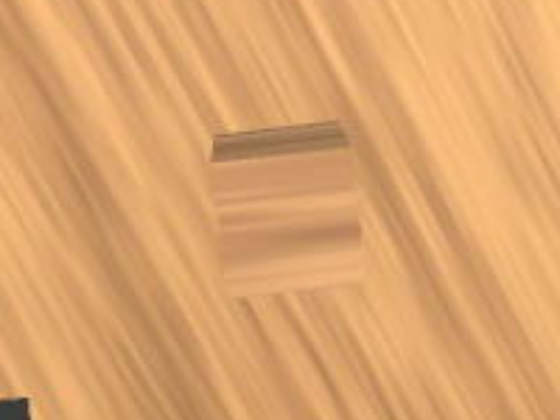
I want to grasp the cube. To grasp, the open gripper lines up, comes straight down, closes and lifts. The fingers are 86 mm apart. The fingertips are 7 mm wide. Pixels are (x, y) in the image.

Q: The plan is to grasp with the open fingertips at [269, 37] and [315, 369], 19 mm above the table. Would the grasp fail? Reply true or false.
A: false
